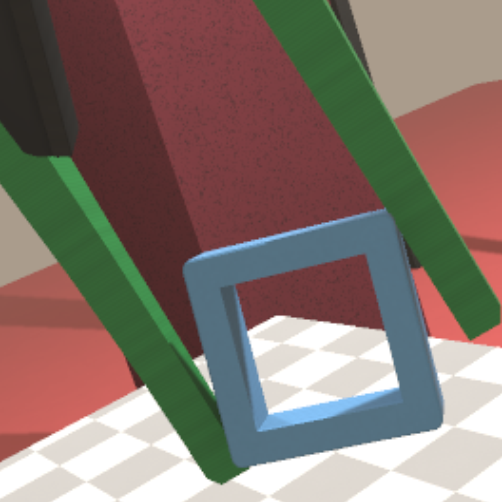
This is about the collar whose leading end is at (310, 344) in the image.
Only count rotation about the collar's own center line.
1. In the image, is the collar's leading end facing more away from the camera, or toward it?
Toward
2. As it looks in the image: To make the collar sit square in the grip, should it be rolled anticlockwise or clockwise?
Anticlockwise
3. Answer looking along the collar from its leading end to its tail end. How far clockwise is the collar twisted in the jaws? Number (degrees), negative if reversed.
18
